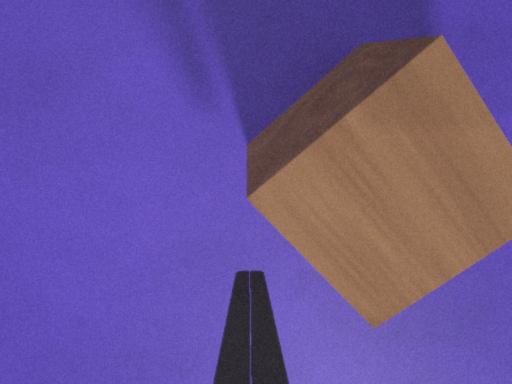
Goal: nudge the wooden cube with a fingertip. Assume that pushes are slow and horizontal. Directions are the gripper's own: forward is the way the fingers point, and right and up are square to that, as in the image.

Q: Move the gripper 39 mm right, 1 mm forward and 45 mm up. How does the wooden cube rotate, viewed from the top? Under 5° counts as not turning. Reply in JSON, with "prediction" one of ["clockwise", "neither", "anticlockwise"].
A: {"prediction": "clockwise"}
